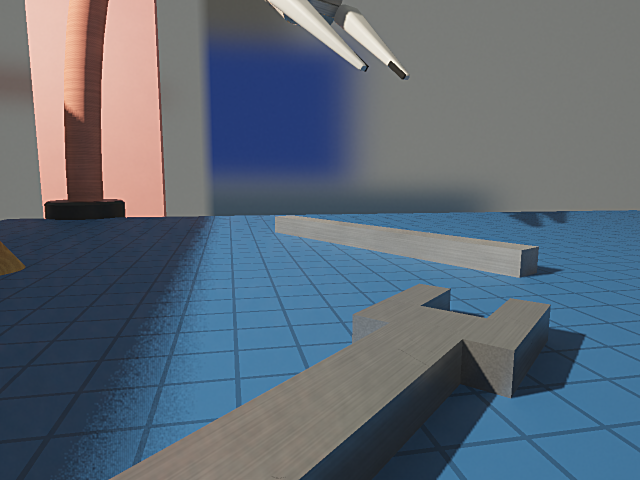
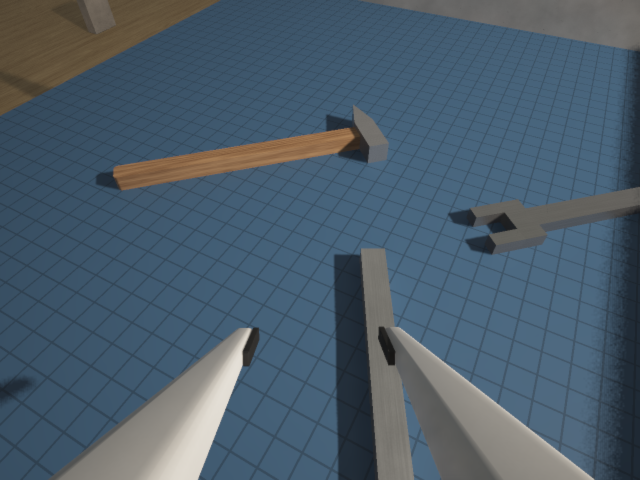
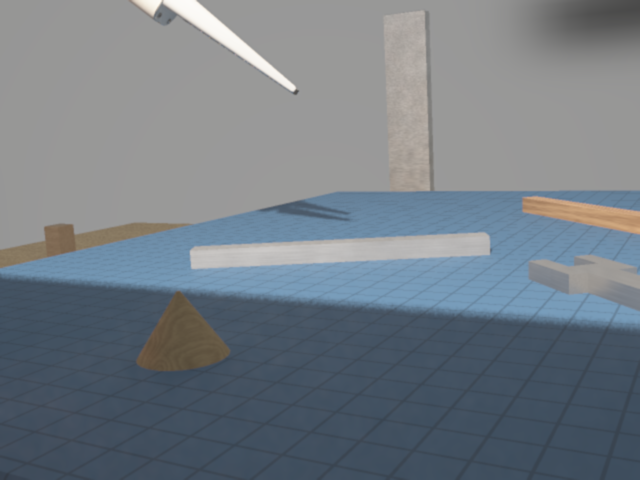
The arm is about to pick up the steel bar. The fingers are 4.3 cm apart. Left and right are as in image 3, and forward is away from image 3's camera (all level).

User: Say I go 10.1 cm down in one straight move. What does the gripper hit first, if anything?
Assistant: Nothing
